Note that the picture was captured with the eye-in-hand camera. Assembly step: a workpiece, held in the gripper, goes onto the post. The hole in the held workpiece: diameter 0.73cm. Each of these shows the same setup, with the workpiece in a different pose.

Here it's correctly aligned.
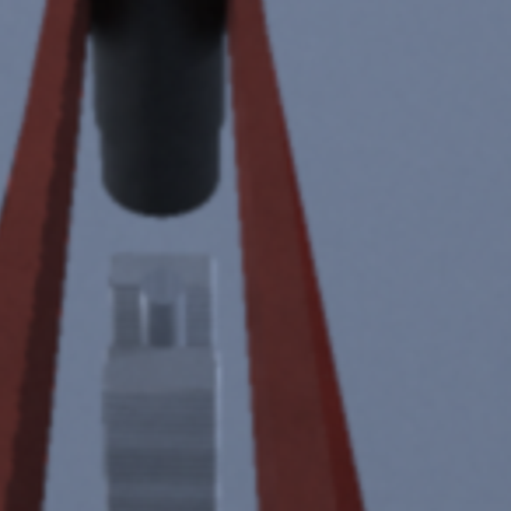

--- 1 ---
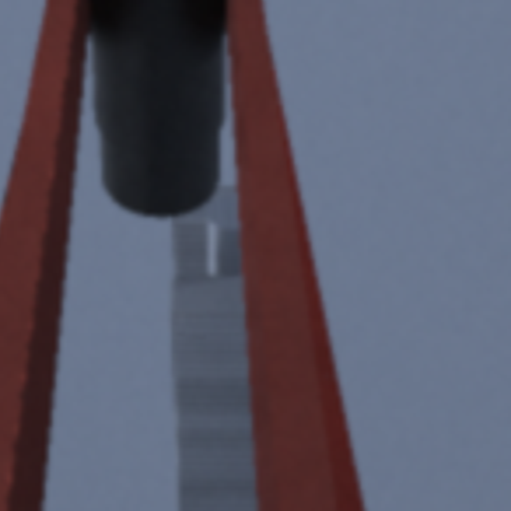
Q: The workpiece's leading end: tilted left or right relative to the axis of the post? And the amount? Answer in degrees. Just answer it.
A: 1.3 deg left

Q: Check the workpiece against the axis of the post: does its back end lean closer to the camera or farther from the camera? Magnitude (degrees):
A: 0.7 deg farther

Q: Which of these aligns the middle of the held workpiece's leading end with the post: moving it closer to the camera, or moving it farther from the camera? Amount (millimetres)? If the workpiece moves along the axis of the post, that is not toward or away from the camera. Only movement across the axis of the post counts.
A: 1 mm farther
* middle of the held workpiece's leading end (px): (160,175)
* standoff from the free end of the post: 8 mm

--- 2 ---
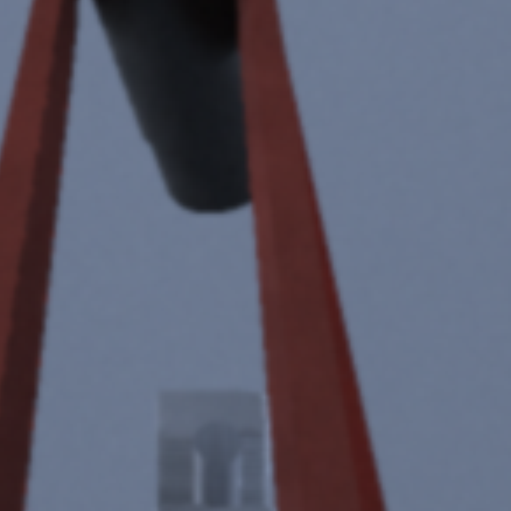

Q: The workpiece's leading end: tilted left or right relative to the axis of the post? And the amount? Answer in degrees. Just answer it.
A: 15.0 deg right

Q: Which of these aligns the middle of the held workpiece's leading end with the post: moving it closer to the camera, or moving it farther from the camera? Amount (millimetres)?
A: 16 mm closer
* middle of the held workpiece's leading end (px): (222,169)
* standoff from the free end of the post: 35 mm

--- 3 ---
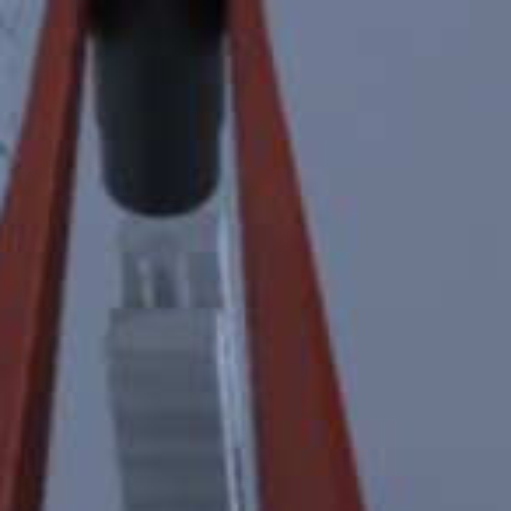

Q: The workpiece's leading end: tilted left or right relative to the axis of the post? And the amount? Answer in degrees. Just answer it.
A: 4.9 deg left

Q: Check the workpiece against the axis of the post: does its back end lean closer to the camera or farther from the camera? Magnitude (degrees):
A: 3.7 deg farther

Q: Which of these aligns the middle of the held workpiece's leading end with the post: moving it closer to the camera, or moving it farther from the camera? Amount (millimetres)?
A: 1 mm farther
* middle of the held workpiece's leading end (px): (160,175)
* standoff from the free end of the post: 16 mm

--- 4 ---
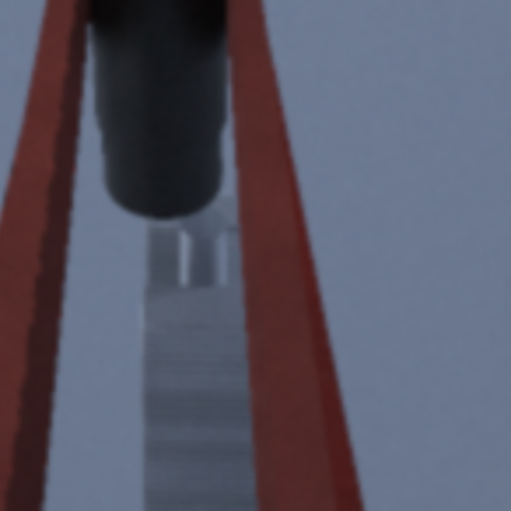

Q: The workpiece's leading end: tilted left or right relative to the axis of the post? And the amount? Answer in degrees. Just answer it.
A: 0.6 deg right

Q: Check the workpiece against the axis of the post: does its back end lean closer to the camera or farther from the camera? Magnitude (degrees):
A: 1.1 deg farther
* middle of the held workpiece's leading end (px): (163,177)
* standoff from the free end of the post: 9 mm

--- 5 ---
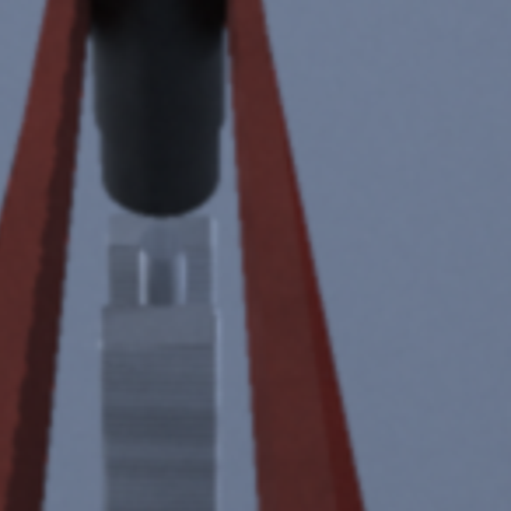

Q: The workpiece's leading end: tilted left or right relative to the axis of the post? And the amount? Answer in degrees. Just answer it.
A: 0.0 deg

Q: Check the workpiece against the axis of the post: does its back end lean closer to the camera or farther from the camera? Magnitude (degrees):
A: 0.0 deg

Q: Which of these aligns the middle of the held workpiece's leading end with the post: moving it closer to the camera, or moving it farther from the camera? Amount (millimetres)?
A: 0 mm
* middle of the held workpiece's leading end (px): (160,175)
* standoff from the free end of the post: 13 mm

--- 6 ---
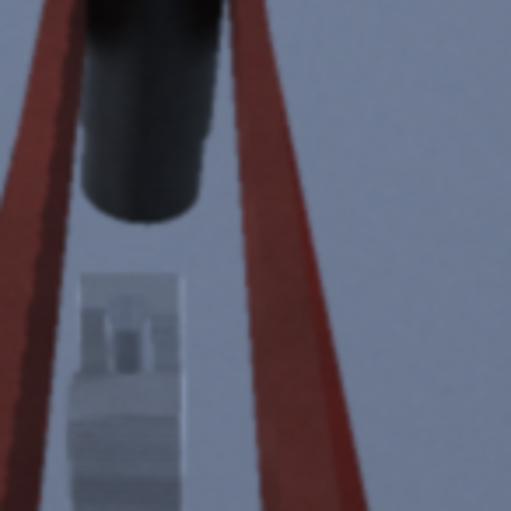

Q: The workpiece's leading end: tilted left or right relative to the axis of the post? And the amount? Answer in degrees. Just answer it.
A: 5.3 deg left

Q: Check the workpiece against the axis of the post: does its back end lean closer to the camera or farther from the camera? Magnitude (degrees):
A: 5.5 deg farther

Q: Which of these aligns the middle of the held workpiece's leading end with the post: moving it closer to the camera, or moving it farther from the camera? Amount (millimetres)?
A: 1 mm closer
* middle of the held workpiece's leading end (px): (139,184)
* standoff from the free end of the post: 24 mm

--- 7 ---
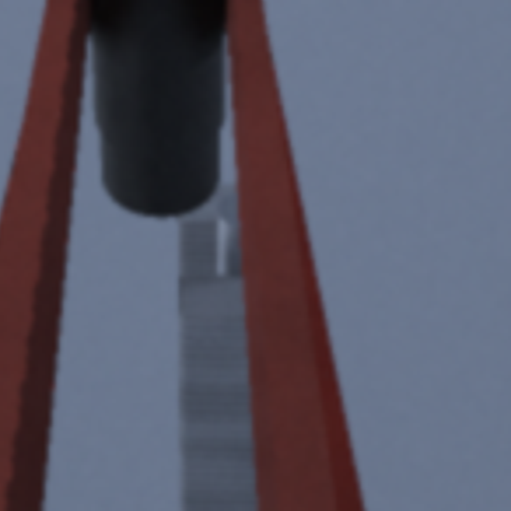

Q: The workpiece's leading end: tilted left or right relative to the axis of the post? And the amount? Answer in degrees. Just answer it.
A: 0.0 deg

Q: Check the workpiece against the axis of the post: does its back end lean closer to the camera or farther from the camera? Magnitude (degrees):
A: 0.0 deg

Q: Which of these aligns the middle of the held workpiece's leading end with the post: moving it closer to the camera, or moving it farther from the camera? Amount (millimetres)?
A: 5 mm closer
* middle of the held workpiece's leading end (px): (160,175)
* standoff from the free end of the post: 1 mm
